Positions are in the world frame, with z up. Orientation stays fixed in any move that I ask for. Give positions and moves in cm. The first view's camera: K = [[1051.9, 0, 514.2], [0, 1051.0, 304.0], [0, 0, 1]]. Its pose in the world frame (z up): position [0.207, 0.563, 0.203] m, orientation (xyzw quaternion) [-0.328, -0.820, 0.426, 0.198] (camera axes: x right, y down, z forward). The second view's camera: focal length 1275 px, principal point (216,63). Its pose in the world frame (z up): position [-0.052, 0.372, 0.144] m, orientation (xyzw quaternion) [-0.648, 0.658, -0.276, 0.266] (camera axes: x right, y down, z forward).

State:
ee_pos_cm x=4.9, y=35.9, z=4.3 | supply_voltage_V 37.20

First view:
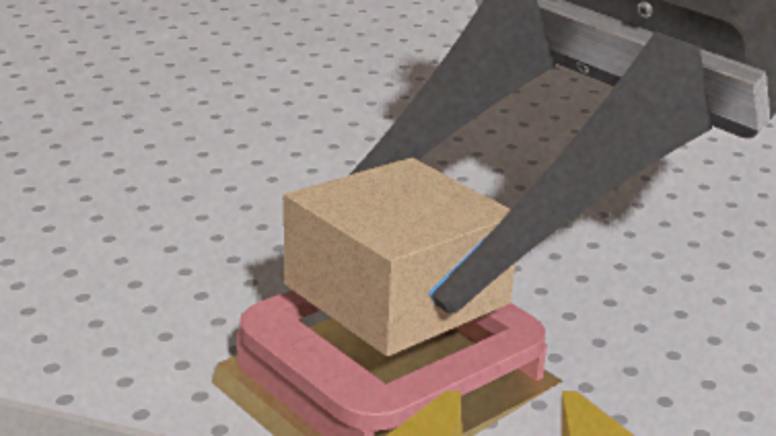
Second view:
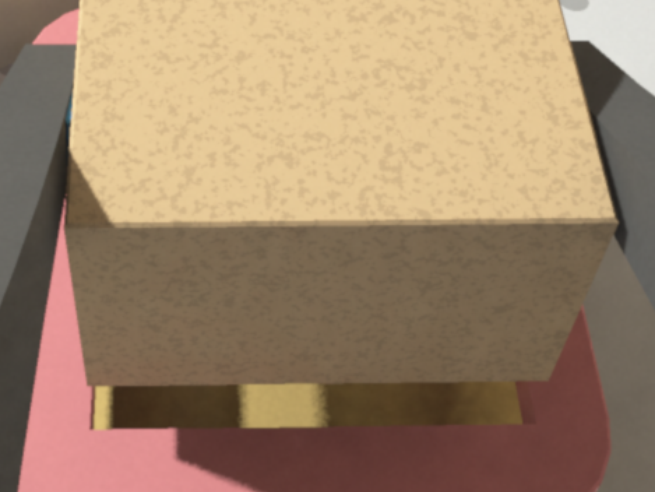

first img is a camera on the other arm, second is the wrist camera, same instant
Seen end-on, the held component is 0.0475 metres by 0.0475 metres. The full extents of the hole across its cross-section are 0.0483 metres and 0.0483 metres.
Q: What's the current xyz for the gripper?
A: x=4.9, y=35.9, z=4.3
